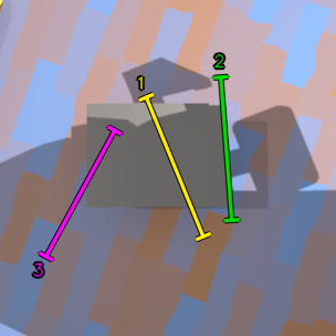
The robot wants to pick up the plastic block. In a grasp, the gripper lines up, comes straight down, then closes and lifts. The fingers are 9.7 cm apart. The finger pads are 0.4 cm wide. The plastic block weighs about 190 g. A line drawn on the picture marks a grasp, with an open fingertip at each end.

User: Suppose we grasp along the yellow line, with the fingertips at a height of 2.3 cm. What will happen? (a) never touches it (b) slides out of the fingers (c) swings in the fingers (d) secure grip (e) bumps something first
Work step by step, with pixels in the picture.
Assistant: Open fingertips: (146, 97) and (203, 236)
Way in: clear.
The fingers overlap it by 2.1 cm from their tips.
Width at the pads: 6.6 cm
Once gripped, the pads press on it about 20° from head-on.
Weight: about 190 g
Center of mass: (158, 158), 0.8 cm horizontally from the middle of where it's gripped
The pads can hold that.
Answer: d
